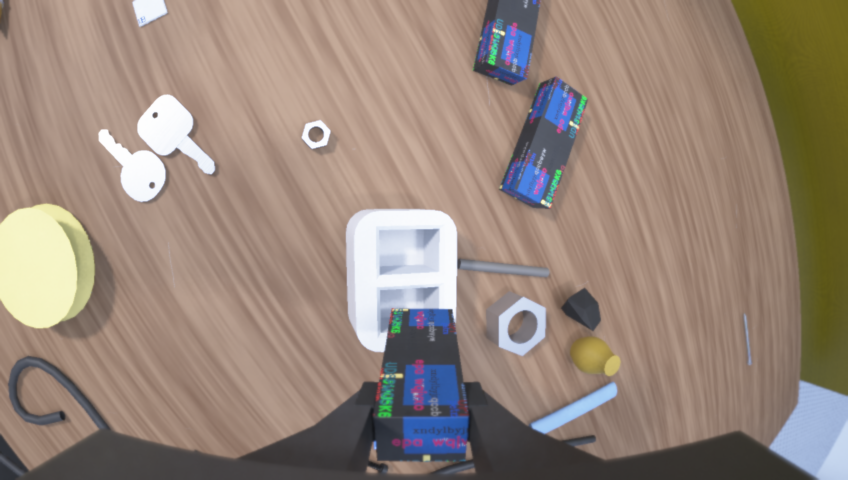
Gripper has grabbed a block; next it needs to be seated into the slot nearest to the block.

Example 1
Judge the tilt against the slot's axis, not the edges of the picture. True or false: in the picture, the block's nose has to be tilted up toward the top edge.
False
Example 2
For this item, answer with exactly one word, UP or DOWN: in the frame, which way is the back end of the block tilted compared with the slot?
DOWN
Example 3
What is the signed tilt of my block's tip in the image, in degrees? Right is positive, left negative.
18°
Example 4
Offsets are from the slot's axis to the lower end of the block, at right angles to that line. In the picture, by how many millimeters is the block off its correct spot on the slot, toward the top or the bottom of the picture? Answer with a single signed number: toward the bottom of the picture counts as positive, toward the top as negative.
+3 mm
